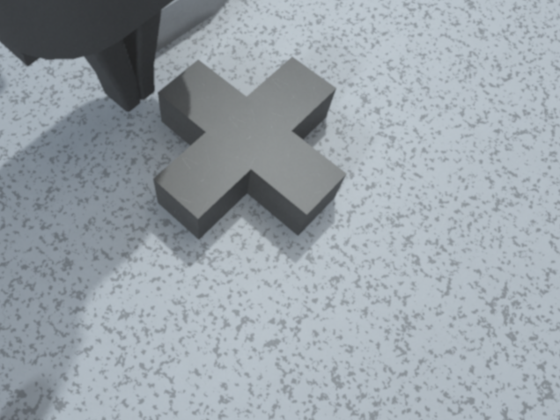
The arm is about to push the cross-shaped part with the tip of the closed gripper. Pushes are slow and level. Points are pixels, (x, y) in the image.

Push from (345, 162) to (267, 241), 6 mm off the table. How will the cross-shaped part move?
It slides, and turns clockwise by about 50° (seen from above).
